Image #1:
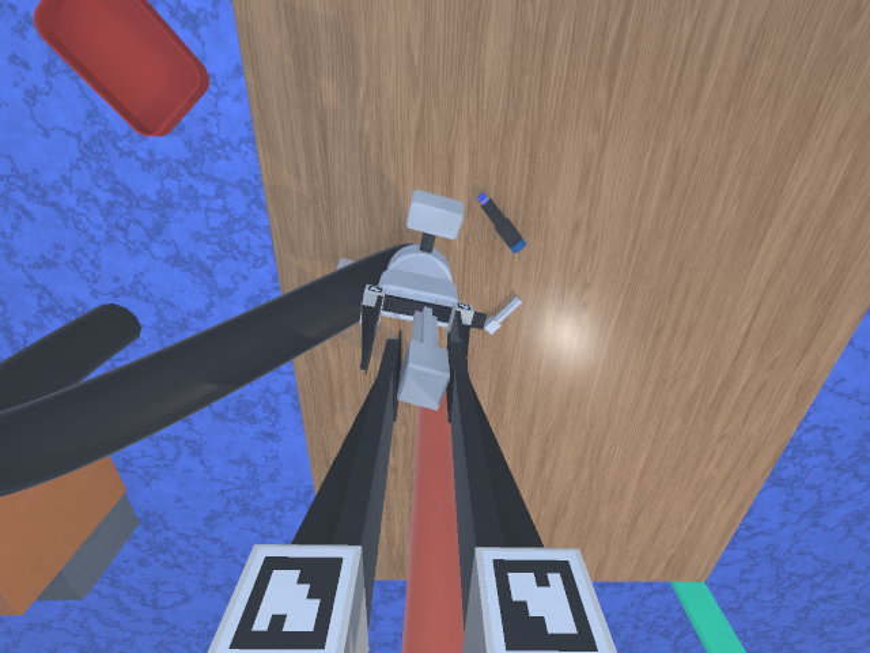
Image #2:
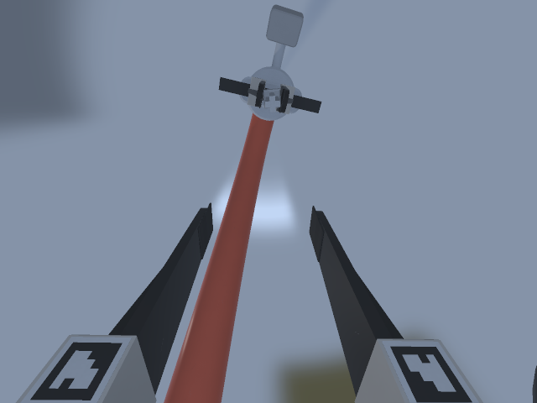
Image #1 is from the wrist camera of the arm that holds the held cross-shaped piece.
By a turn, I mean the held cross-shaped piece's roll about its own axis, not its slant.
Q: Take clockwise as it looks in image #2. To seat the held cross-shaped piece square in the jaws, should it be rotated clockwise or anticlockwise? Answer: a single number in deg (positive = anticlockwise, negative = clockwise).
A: -16
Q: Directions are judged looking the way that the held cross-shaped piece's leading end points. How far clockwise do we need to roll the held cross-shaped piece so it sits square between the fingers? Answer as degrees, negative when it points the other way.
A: -16
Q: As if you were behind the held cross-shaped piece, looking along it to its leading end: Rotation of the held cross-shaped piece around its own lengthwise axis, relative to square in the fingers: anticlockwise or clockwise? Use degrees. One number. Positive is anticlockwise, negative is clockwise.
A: -16
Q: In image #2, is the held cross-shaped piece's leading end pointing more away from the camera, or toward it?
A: toward
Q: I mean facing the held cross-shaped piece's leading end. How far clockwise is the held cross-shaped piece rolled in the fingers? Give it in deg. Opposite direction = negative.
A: -16
